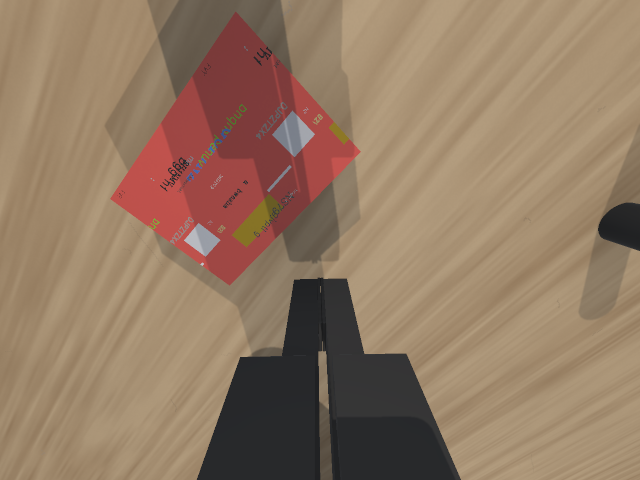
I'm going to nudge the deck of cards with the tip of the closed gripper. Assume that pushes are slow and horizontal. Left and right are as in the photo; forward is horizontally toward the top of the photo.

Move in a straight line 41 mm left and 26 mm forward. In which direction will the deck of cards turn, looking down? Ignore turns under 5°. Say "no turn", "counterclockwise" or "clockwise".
clockwise
